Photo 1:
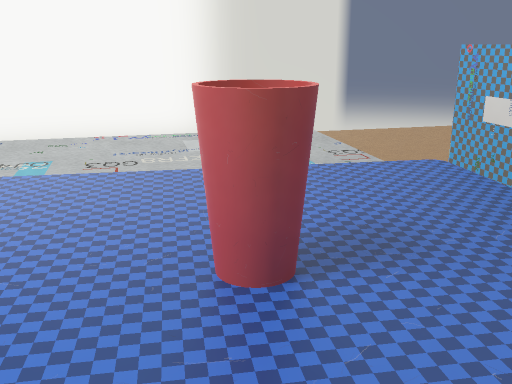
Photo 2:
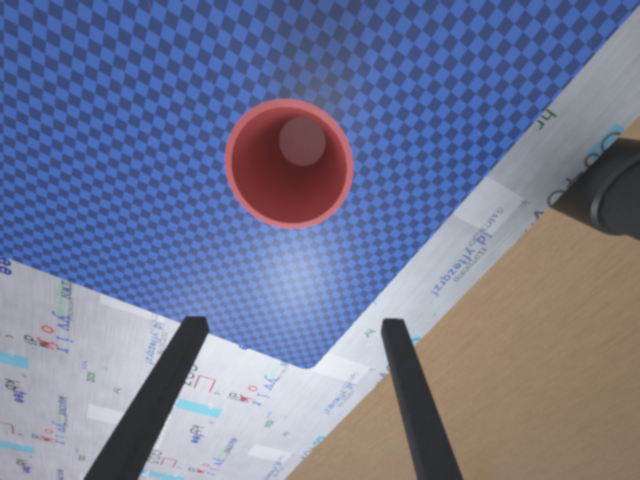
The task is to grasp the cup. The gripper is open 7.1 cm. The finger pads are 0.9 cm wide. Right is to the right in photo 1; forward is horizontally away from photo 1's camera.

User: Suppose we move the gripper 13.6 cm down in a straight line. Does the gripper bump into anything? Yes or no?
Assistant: No
